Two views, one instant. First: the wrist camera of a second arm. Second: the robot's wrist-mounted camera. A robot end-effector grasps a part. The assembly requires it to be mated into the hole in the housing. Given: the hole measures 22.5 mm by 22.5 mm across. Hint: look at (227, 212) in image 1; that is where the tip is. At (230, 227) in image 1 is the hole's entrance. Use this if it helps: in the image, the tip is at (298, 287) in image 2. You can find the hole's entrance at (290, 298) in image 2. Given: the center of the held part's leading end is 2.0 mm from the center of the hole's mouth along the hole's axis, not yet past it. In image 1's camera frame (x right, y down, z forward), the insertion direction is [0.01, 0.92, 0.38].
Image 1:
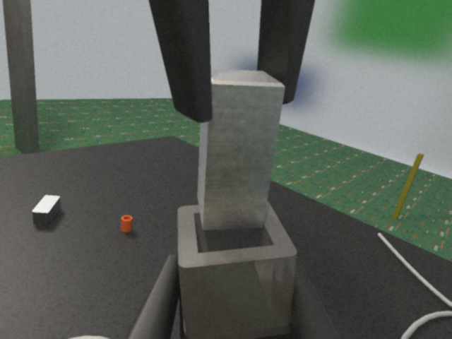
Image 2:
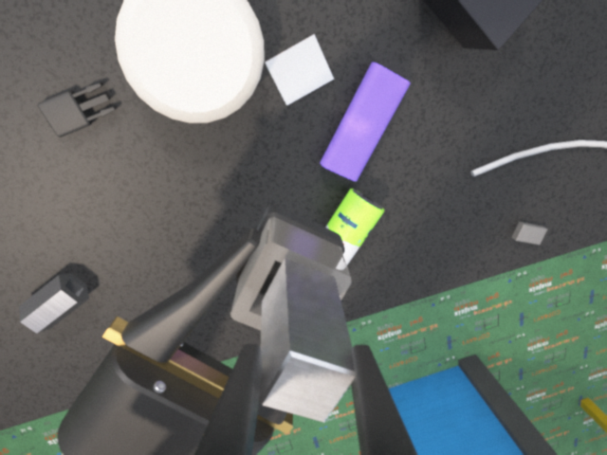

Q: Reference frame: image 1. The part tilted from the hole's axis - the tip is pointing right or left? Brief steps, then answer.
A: Tip at (227, 212)
30 mm back along its center line: (235, 128)
If it were straight, that would be at (226, 126)
The difference has a component of 9.0 px right
At about 3.36 px/mm, that's 9.0 / 3.36 = 2.7 mm
Its back end leans asin(2.7 / 30) = 5° that way, so its tip points left
So: Left
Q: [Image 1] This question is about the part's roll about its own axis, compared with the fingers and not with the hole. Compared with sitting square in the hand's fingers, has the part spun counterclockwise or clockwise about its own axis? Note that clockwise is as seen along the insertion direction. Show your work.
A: Across its tip, its midline runs from (202, 213) to (252, 212)
Square in the fingers, that would run from (205, 220) to (247, 205)
So it's rolled about 26° clockwise
So: Clockwise
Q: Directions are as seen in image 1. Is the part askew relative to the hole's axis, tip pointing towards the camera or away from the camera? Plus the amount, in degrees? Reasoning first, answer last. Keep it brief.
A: Tip at (227, 212)
30 mm back along its center line: (235, 128)
If it were straight, that would be at (226, 126)
The difference has a component of 1.8 px towards the camera
At about 0.88 px/mm, that's 1.8 / 0.88 = 2.0 mm
Its back end leans asin(2.0 / 30) = 4° that way, so its tip points away from the camera
So: Away, 4°
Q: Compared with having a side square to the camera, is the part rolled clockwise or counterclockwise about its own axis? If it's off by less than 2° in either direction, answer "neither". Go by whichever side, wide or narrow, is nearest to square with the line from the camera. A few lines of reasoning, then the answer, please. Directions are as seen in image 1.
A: Across its tip, its midline runs from (202, 213) to (252, 212)
Square to the camera, that would run from (202, 210) to (253, 215)
So it's rolled about 13° counterclockwise
So: Counterclockwise
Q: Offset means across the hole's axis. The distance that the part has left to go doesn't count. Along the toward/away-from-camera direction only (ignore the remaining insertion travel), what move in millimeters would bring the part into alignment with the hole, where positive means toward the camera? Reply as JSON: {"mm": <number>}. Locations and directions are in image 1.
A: {"mm": 5.9}
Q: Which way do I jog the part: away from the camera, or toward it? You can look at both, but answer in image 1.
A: toward
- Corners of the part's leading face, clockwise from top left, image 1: (199, 199), (247, 198), (259, 227), (204, 230)
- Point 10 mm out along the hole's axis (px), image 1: (230, 200)
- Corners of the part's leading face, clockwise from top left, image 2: (285, 259), (331, 276), (309, 314), (265, 298)
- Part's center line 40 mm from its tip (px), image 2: (306, 374)
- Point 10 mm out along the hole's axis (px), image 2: (290, 313)
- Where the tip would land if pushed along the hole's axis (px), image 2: (297, 285)
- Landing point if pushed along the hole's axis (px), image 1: (227, 218)
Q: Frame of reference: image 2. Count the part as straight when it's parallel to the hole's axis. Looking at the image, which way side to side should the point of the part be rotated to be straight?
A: Right
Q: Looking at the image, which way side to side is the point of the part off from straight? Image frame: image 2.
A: Left
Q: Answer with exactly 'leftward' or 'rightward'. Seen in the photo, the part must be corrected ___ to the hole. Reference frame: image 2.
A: leftward
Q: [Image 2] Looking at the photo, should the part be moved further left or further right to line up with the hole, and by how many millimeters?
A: Further left, 2.8 mm
